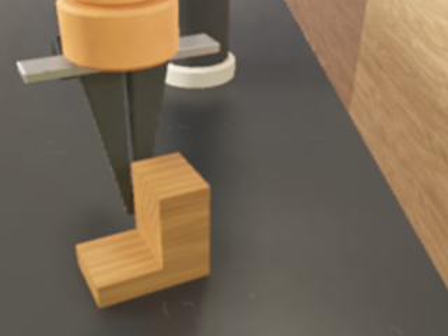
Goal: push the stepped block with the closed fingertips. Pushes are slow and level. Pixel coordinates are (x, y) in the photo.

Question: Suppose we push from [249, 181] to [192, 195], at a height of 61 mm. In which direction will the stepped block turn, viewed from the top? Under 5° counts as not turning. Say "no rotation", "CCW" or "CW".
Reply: CW
